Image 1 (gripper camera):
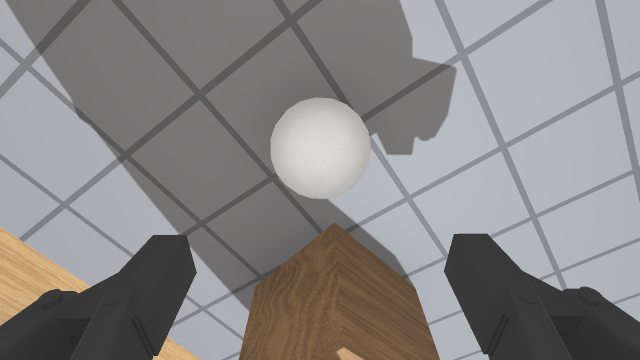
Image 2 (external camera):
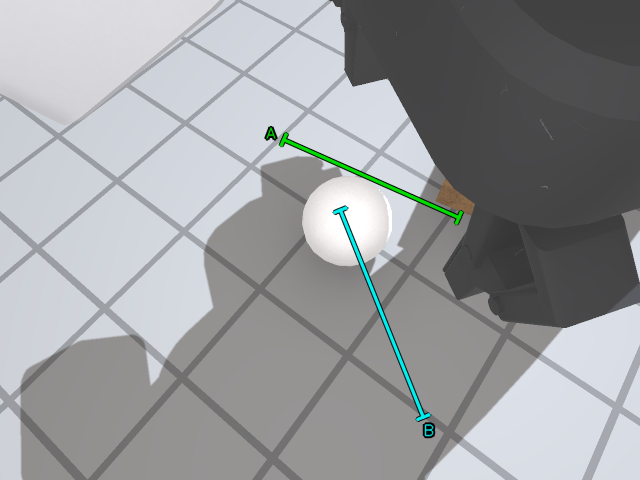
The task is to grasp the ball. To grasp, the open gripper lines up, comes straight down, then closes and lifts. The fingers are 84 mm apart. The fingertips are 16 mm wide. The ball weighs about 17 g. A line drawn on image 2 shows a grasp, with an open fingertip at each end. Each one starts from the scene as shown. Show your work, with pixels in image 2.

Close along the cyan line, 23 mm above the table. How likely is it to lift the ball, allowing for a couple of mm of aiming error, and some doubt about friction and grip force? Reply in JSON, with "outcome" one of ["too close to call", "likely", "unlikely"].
Open fingertips: (340, 210) and (423, 417)
Way in: a finger hits the ball at (345, 190).
Answer: {"outcome": "unlikely"}

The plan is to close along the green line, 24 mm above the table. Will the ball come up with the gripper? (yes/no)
Open fingertips: (283, 139) and (458, 217)
Way in: clear.
The fingers overlap it by 8 mm from their tips.
They meet a corner or a slope.
That's too steep for friction to hold.
Answer: no
